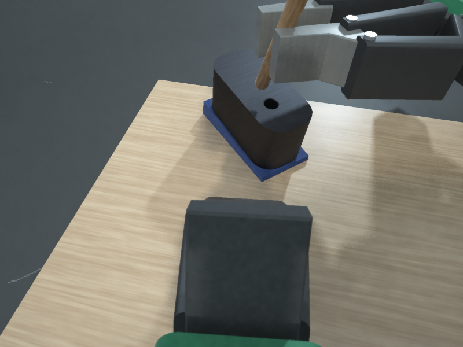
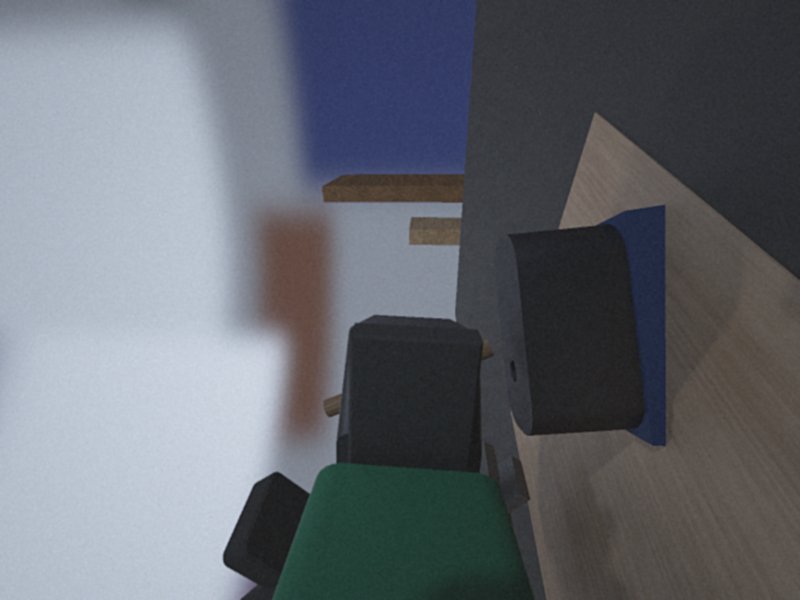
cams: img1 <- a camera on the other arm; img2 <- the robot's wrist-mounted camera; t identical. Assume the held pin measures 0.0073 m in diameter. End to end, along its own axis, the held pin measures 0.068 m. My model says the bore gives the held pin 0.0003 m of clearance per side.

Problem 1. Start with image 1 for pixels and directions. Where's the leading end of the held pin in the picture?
[261, 84]

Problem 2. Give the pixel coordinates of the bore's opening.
[271, 103]

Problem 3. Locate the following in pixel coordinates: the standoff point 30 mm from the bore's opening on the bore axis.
[281, 57]

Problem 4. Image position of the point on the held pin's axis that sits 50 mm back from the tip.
[290, 15]

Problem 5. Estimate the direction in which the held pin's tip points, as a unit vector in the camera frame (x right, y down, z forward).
[-0.15, 0.29, 0.94]

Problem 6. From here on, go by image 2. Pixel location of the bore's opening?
[513, 371]

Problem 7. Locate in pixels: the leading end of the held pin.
[490, 346]

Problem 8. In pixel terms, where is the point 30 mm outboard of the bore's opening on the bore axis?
[431, 377]

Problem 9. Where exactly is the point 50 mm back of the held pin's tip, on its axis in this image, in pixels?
[368, 393]

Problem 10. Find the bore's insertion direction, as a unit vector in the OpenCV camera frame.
[0.99, -0.09, -0.07]

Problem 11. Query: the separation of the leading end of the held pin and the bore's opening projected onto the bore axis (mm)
7.3 mm

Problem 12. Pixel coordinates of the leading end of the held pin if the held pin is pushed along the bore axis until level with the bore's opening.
[509, 345]

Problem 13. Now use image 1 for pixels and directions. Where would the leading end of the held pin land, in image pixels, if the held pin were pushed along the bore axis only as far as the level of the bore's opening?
[259, 94]

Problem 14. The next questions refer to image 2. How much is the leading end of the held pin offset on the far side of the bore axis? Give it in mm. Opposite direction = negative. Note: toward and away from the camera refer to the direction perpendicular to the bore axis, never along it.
0.2

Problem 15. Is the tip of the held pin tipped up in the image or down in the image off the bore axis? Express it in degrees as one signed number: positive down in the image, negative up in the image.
-16

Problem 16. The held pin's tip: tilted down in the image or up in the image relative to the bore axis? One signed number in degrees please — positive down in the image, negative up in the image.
-16

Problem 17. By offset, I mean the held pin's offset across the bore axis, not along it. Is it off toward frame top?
Yes

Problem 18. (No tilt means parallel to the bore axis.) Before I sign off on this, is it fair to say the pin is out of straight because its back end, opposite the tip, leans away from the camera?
Yes

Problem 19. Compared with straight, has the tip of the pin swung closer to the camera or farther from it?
closer
